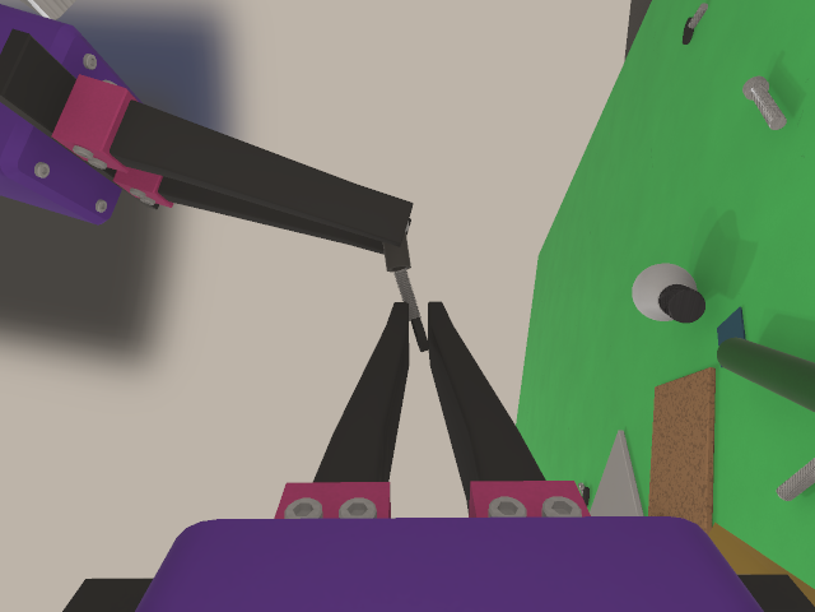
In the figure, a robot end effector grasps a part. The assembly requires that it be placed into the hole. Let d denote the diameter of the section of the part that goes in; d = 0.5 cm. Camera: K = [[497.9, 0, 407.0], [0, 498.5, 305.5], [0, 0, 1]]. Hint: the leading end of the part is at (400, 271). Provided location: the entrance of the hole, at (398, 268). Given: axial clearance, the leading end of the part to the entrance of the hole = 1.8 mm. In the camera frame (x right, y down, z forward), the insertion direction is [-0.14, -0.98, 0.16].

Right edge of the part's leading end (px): (406, 269)
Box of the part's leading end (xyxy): [393, 269, 406, 273]
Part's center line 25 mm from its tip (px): (421, 338)
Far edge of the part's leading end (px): (400, 272)
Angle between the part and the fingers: 65.5°
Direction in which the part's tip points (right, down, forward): [-0.30, -0.95, 0.10]
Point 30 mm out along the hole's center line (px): (410, 350)
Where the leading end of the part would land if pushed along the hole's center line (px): (399, 266)
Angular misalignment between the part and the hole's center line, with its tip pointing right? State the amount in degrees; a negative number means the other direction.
-9.1
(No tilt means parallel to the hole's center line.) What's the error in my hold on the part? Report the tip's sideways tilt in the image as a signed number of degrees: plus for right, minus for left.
-9.1°
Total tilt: 9.8°
